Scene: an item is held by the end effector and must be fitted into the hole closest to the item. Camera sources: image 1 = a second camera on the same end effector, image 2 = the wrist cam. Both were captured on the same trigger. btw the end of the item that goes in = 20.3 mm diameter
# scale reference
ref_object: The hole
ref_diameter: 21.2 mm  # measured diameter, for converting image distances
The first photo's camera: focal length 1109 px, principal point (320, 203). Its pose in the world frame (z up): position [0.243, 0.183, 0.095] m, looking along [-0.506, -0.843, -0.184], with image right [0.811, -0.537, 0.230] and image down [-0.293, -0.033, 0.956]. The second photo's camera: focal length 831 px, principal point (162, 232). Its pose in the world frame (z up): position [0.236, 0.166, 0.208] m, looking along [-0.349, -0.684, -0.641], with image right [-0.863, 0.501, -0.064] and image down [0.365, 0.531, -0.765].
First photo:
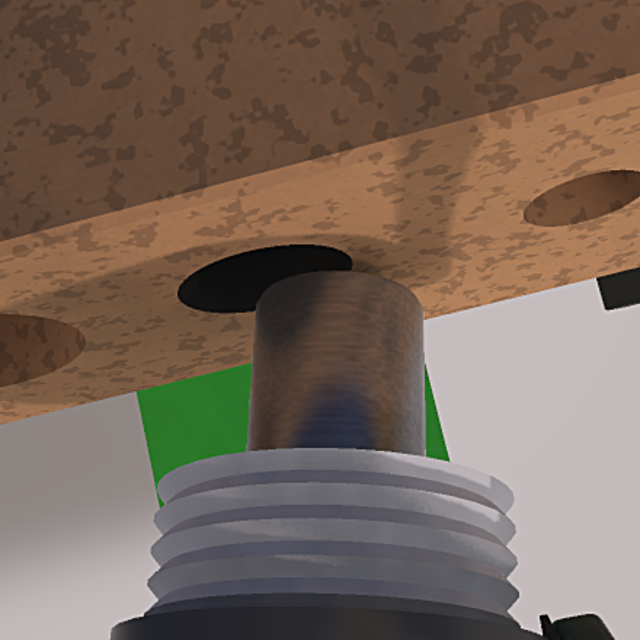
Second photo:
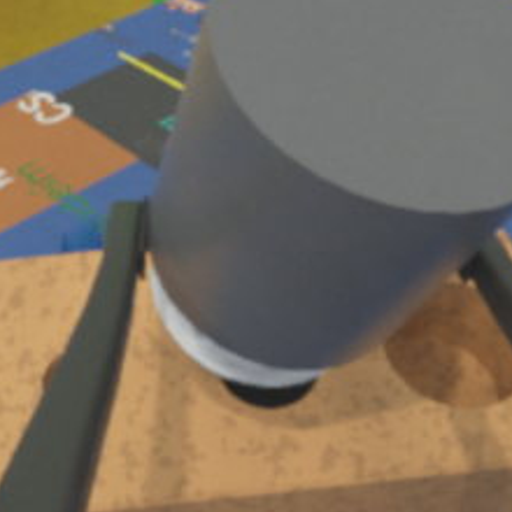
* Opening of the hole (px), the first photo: (265, 280)
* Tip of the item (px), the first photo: (339, 305)
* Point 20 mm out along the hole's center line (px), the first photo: (297, 445)
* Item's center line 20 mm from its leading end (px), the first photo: (335, 467)
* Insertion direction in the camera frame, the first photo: [-0.19, -0.90, 0.40]
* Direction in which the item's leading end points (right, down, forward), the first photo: [0.03, -0.87, 0.49]
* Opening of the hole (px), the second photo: (267, 361)
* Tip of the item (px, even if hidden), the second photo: (227, 333)
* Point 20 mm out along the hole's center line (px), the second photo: (273, 309)
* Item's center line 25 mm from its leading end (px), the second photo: (260, 277)
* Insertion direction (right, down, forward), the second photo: [0.04, 0.60, 0.80]
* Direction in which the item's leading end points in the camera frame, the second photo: [-0.17, 0.50, 0.85]
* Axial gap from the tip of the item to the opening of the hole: 3.4 mm
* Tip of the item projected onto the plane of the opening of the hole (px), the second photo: (227, 342)
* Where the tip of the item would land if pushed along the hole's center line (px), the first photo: (334, 279)
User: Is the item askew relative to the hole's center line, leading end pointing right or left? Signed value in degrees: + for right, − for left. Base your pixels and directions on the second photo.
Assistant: -13.1
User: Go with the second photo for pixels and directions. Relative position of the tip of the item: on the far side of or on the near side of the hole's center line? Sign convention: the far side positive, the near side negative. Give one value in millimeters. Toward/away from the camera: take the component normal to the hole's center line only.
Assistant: +3.6
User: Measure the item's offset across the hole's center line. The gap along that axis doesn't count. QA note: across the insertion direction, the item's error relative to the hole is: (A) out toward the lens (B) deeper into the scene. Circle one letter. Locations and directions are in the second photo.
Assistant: B
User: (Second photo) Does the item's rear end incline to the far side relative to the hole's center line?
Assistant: No
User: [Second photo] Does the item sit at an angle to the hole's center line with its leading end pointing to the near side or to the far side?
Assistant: Far side
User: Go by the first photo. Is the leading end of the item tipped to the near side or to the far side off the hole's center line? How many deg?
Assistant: Far side, 6.0°
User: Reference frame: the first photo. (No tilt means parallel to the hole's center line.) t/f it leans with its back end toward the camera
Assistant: true
